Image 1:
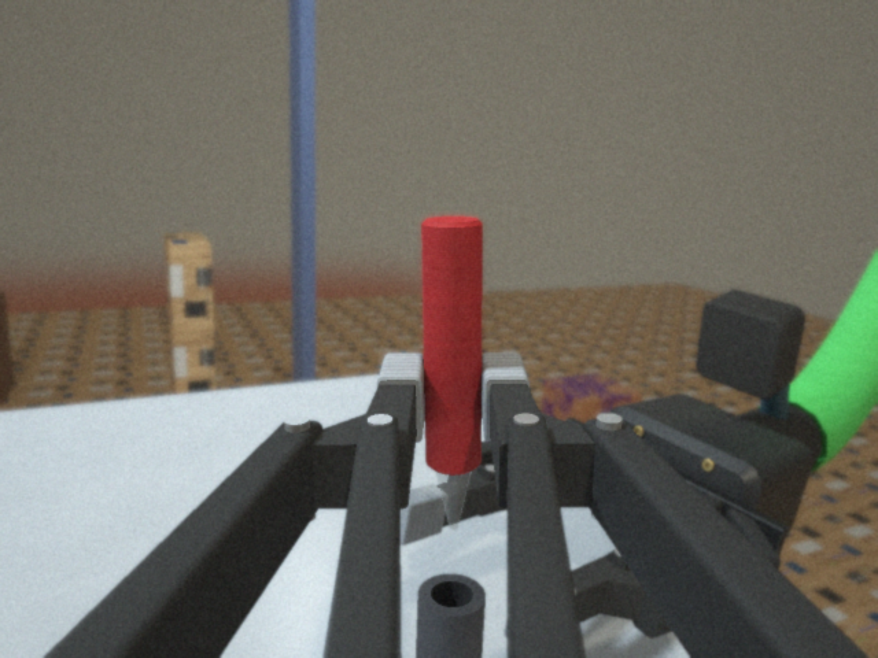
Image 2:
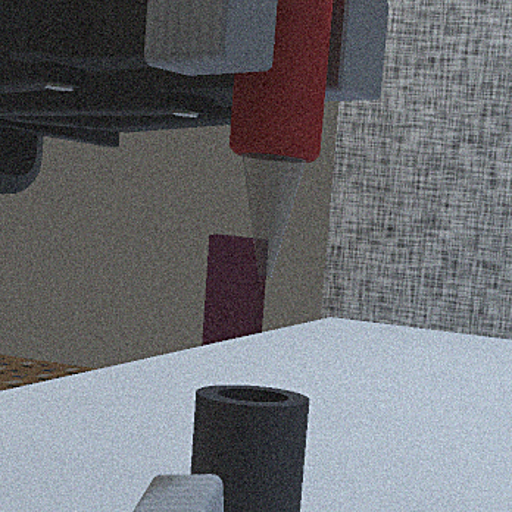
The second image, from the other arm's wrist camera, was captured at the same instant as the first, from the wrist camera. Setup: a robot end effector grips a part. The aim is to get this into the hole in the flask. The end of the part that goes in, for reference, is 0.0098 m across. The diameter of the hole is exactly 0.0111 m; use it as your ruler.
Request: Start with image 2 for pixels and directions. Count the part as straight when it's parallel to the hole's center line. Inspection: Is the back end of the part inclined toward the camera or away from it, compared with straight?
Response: The back end is inclined 4° away from the camera.

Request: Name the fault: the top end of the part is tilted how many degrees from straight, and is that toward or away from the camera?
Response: 4 degrees away from the camera
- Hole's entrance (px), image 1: (451, 593)
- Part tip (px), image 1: (453, 527)
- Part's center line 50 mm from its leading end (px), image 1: (452, 340)
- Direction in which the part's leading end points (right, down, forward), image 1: [0.00, 0.96, 0.26]
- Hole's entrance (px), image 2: (253, 395)
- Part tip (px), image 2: (264, 275)
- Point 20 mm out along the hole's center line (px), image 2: (262, 268)
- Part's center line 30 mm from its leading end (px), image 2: (280, 78)
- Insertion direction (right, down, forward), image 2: [-0.10, 0.98, 0.18]
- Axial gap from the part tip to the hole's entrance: 19 mm
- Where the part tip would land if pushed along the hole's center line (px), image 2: (255, 395)
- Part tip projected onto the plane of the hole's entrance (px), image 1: (450, 593)

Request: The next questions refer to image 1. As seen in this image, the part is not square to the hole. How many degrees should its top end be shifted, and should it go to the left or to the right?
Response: 3 degrees, to the right

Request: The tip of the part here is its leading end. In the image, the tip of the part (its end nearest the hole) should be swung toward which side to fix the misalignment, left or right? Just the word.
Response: left
